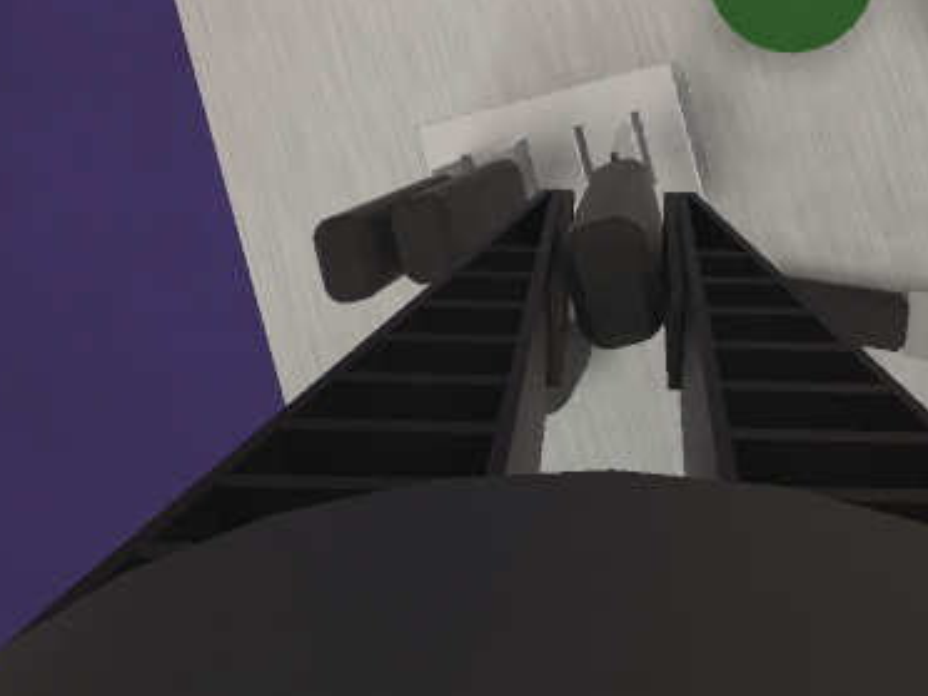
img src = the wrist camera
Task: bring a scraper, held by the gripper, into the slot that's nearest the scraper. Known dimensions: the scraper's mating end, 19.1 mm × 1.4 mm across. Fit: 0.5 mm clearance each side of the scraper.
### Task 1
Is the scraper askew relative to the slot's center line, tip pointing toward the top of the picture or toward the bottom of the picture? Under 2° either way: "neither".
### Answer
neither
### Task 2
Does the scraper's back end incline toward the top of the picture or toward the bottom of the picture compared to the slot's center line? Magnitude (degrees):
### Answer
down, 1°
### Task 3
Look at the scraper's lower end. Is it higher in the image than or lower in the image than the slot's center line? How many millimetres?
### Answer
higher, 0.2 mm
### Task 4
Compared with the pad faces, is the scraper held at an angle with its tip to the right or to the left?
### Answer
right
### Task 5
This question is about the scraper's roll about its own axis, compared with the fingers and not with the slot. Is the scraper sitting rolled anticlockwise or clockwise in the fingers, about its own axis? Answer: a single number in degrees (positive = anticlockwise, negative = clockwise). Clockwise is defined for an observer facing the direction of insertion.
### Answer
16
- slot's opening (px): [642, 149]
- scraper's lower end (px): [634, 155]
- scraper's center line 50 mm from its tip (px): [629, 185]
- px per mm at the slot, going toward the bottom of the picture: 3.8
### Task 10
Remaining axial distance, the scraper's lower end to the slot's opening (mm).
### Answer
Hard to tell when looking along the axis: roughly 8 to 38 mm. A look from the side would help.
